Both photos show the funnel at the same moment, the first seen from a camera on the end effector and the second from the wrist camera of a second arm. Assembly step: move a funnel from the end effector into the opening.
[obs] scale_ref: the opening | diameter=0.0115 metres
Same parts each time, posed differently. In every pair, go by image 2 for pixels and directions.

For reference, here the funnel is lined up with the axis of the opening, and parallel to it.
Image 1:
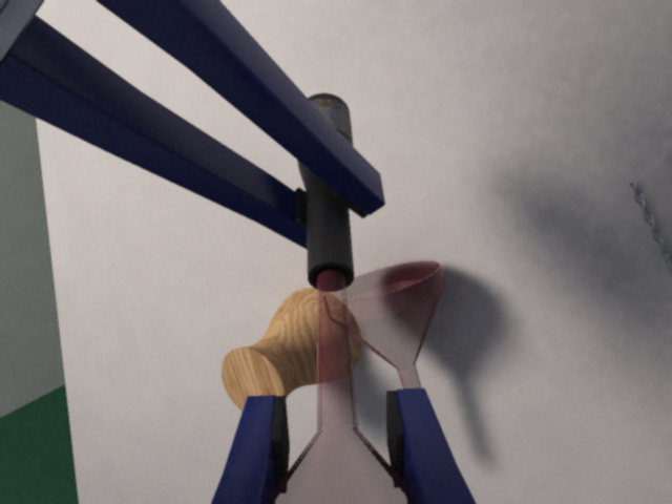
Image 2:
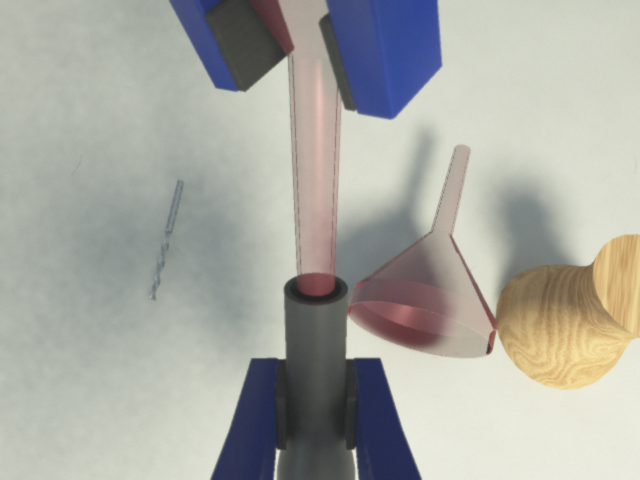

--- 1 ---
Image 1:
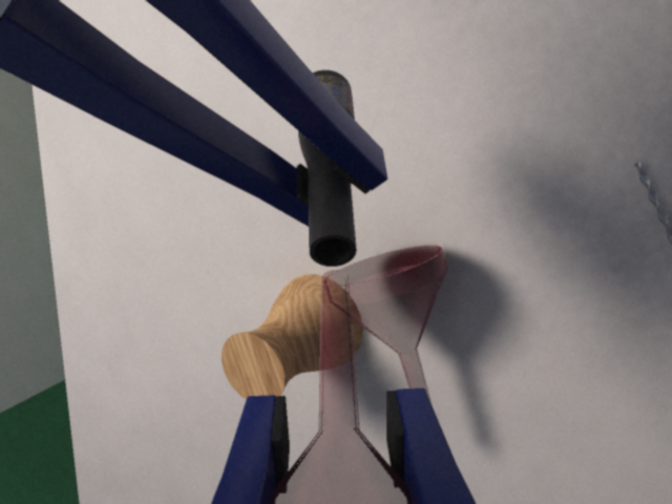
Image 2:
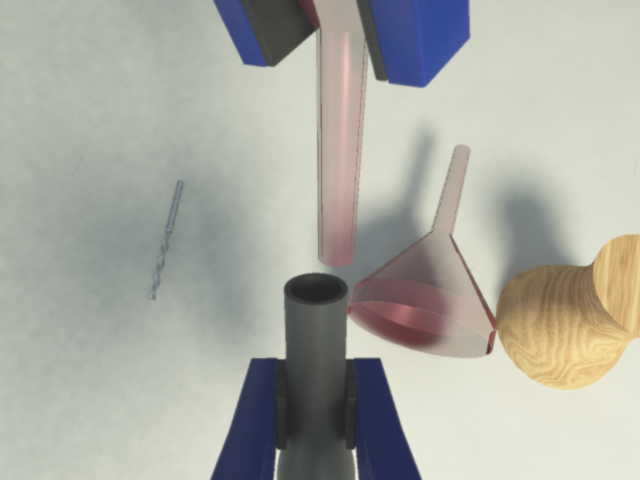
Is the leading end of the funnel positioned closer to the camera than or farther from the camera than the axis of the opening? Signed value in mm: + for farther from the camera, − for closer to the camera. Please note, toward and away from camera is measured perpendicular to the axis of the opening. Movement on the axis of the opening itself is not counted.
5.6

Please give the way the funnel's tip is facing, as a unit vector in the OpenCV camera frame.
[-0.01, 0.90, 0.44]

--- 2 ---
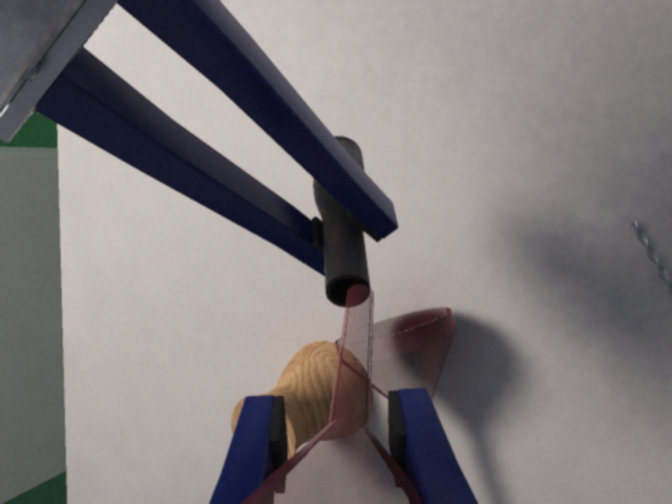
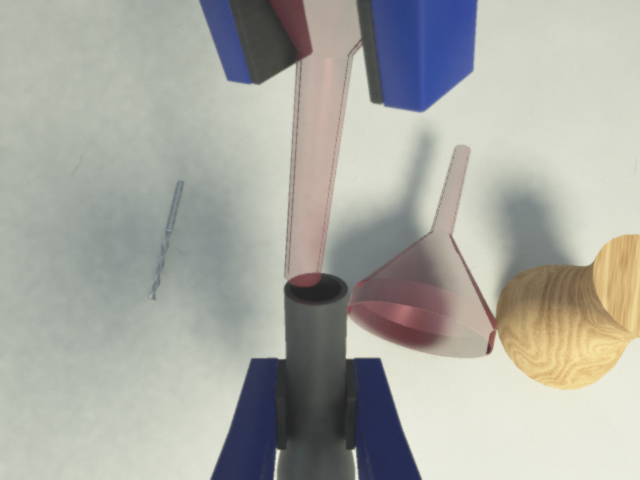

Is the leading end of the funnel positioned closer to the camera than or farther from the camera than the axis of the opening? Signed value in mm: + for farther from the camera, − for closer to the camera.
2.4

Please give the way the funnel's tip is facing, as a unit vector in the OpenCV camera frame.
[-0.10, 0.86, 0.50]

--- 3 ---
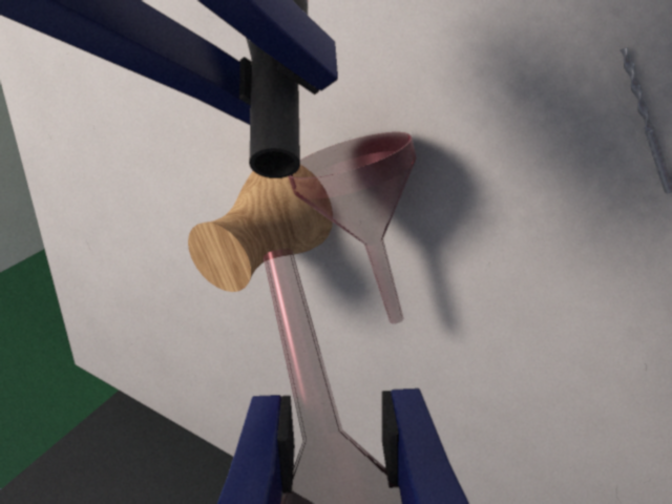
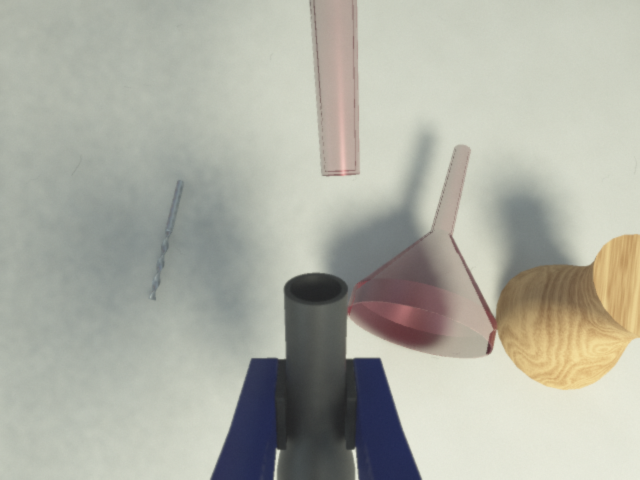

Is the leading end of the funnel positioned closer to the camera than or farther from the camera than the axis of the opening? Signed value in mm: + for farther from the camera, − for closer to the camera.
6.2

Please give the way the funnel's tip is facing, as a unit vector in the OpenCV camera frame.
[0.05, 0.98, 0.17]

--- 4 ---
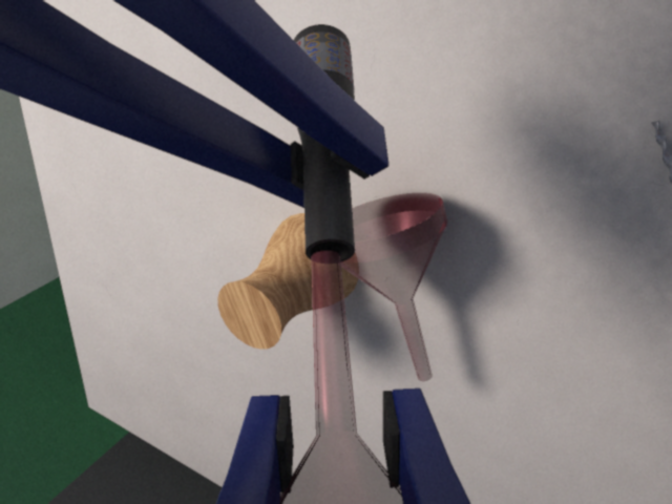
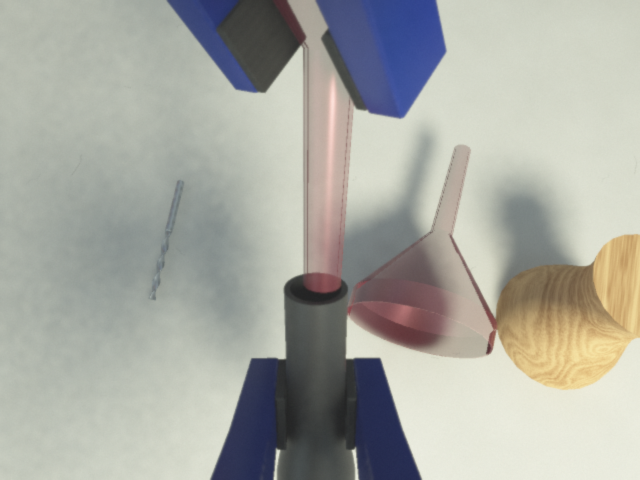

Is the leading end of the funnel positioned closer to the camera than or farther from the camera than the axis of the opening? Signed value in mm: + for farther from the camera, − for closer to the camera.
-0.5

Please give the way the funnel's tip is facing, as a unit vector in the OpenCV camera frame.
[-0.03, 0.93, 0.37]

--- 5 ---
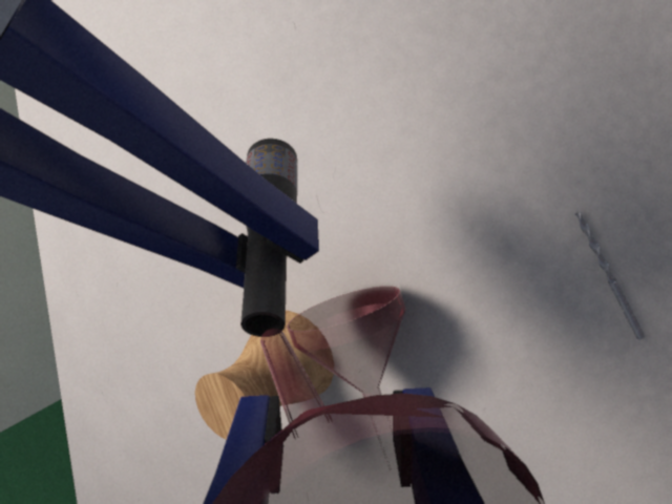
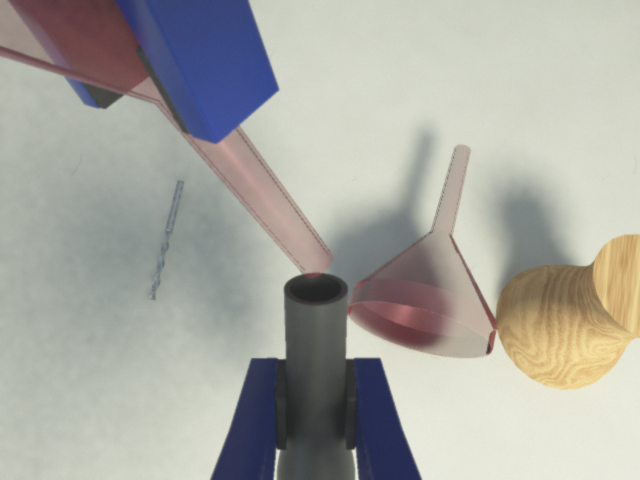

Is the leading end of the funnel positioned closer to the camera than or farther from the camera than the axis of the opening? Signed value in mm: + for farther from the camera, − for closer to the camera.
4.8

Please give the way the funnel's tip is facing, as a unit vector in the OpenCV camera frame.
[0.53, 0.69, 0.50]
